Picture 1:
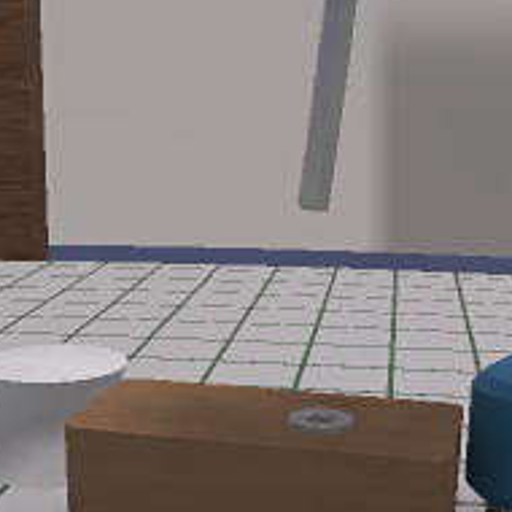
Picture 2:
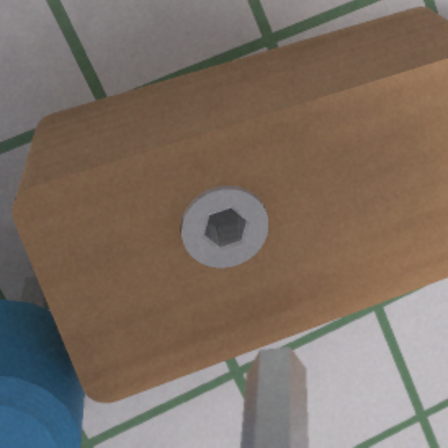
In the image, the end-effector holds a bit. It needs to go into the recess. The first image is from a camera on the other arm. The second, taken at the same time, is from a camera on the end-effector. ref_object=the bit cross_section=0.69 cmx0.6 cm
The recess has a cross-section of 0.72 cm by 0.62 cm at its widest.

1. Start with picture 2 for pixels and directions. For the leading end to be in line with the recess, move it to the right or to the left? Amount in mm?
1.9 mm left
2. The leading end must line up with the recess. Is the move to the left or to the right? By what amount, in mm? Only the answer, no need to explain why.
1.9 mm left
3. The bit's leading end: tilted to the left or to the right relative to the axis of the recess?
Right
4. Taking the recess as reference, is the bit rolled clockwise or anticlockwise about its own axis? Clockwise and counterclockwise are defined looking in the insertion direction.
Clockwise
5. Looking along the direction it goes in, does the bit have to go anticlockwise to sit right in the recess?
Yes
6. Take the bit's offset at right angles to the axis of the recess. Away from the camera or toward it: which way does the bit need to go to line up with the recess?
away
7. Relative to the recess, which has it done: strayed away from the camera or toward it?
toward
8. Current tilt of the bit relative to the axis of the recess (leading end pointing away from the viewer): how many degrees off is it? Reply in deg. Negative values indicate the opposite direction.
4
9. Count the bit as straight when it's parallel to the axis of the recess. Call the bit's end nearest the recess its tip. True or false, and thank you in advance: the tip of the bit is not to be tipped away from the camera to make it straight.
True
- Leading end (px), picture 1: (312, 208)
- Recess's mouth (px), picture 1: (320, 417)
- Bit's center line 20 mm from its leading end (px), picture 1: (325, 112)
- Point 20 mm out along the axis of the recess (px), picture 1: (323, 326)
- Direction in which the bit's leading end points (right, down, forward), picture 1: [-0.08, 0.92, 0.39]
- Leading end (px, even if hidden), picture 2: (276, 369)
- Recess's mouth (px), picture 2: (225, 229)
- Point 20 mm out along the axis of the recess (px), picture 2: (240, 289)
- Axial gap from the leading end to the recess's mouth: 45.1 mm
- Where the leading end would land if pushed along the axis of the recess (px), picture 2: (233, 210)
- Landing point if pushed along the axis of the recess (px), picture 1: (308, 420)
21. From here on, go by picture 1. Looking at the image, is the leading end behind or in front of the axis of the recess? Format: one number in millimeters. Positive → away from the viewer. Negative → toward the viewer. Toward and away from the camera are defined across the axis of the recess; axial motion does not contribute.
-2.4
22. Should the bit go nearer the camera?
No
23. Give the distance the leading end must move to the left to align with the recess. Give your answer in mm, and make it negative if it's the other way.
-2.5
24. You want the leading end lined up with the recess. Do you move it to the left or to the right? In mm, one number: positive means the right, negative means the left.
2.5
